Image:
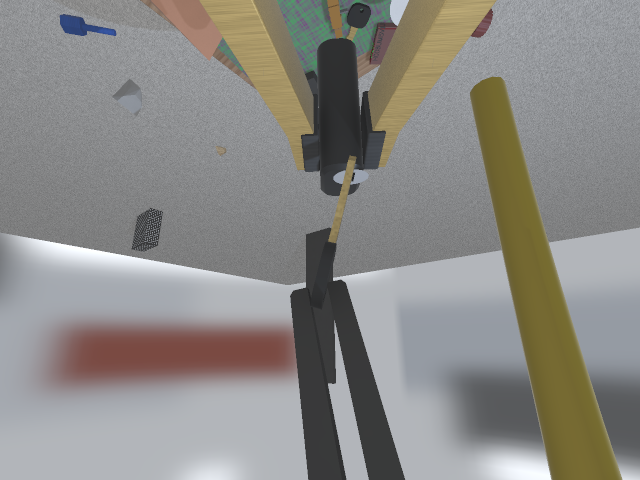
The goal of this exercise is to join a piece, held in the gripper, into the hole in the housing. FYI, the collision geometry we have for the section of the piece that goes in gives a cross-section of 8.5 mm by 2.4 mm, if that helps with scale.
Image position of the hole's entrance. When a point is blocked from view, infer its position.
[350, 177]
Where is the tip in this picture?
[352, 157]
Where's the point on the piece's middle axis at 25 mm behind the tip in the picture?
[336, 224]
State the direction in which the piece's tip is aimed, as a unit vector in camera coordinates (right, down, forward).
[0.25, -0.95, 0.19]
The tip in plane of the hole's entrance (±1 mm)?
Yes
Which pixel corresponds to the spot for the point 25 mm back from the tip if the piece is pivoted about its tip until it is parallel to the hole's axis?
[356, 226]
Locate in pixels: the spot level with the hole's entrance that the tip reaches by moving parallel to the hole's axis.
[352, 155]
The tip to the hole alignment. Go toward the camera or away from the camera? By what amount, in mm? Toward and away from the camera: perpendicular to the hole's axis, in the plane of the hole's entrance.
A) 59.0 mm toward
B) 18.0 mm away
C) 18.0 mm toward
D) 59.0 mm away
B
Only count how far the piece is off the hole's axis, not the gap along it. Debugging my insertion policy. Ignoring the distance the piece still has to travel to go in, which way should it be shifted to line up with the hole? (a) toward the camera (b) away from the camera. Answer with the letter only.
b
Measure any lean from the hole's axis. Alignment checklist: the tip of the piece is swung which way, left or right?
right
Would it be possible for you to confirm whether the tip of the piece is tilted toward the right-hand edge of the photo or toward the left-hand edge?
It is tilted toward the right-hand edge.
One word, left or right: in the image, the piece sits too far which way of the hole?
right
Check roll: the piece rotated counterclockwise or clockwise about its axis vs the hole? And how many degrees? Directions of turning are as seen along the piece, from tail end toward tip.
Counterclockwise, 1°
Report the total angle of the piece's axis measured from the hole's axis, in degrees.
15°
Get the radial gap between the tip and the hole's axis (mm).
18.1 mm
